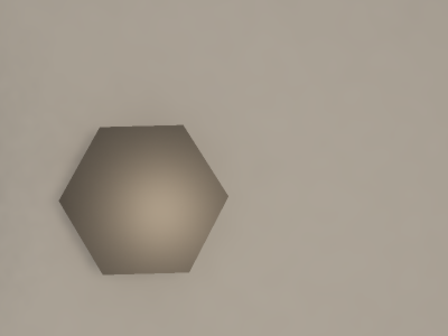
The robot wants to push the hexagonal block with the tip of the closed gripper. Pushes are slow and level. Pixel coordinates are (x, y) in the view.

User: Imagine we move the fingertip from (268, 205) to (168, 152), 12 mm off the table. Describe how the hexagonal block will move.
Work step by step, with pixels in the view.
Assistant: In the view, it goes mostly left.
The center of mass is at (142, 199).
The push's line passes above the center of mass.
Pushing left, above the center of mass, turns it counterclockwise.
Answer: It slides, and turns counterclockwise by about 25° (seen from above).
